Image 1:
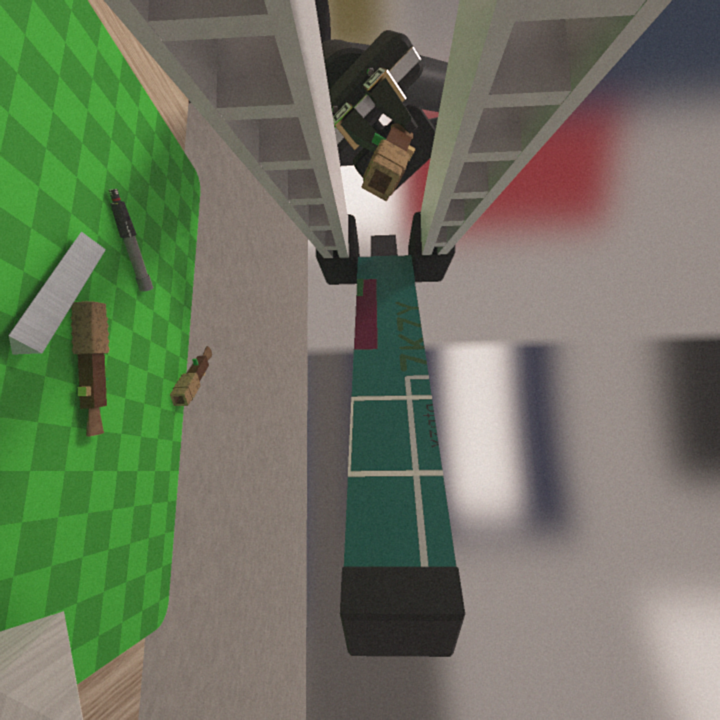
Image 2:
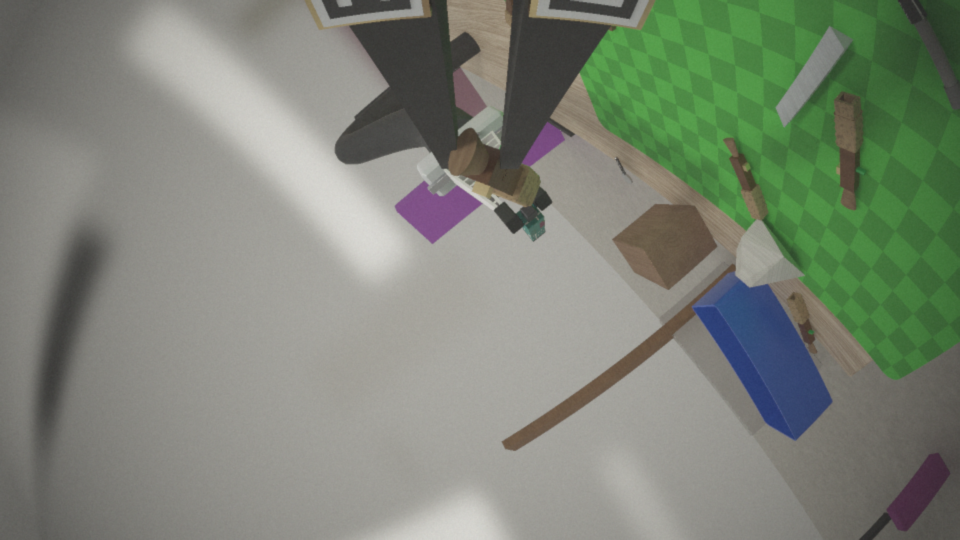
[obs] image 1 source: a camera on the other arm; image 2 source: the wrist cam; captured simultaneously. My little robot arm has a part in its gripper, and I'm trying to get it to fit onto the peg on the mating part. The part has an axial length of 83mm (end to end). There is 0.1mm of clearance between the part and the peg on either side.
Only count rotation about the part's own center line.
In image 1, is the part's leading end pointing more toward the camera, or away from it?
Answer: toward
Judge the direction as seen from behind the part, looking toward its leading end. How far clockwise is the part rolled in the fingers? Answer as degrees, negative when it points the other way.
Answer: 23
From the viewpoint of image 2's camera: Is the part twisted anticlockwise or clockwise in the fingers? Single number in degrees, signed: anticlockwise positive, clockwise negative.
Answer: -23
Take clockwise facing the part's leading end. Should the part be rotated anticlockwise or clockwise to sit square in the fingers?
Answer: clockwise
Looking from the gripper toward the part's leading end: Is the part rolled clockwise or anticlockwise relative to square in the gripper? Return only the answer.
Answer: clockwise
